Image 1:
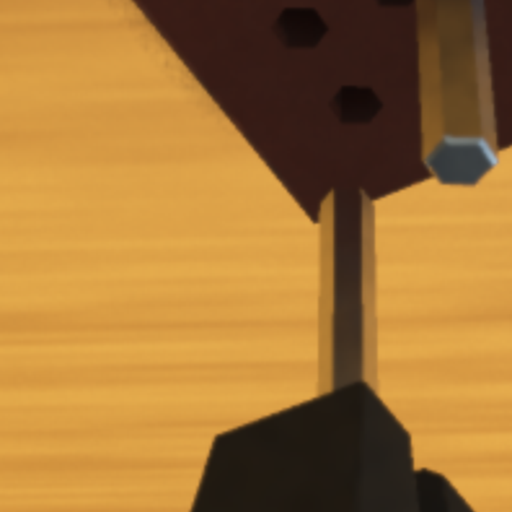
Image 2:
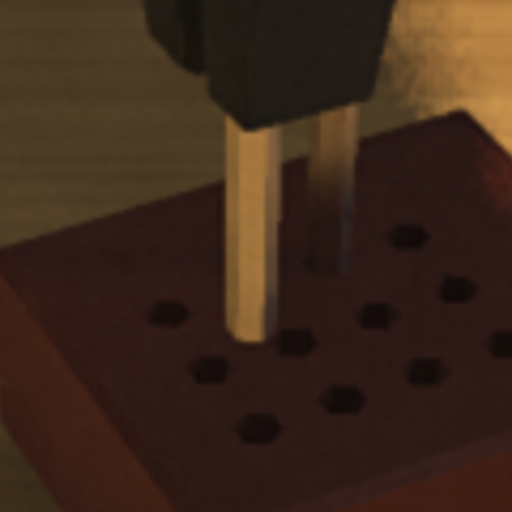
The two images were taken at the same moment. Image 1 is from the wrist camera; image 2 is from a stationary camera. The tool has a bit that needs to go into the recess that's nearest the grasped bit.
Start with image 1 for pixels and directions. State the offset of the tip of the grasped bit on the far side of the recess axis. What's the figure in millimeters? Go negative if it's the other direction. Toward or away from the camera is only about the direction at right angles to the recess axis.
0

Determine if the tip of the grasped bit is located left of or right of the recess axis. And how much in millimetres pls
1 mm left
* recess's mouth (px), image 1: (355, 105)
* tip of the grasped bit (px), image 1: (347, 202)
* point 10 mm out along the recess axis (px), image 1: (355, 195)
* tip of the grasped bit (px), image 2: (251, 329)
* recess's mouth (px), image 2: (258, 428)
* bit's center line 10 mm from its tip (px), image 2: (252, 225)
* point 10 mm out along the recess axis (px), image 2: (258, 332)
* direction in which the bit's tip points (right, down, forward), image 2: [0.00, 0.71, 0.71]
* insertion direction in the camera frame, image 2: [0.00, 0.71, 0.71]
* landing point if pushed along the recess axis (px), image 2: (250, 430)
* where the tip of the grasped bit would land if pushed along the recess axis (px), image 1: (348, 107)
